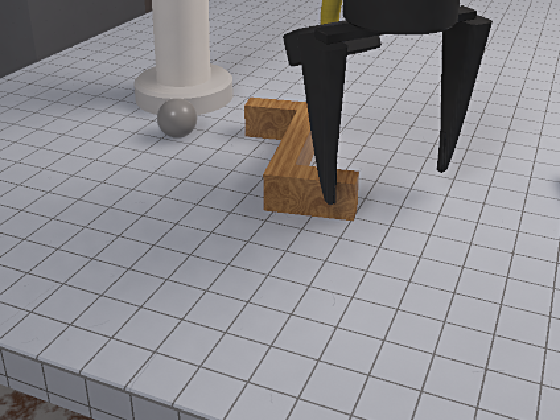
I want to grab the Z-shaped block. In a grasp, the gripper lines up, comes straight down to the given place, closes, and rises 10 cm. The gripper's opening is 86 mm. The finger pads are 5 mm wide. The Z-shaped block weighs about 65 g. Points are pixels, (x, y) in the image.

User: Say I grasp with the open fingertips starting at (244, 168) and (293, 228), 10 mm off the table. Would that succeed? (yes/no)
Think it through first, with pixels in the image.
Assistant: Way in: clear.
The fingers overlap it by 18 mm from their tips.
They only catch its edge, so the first finger pushes it aside.
Answer: no
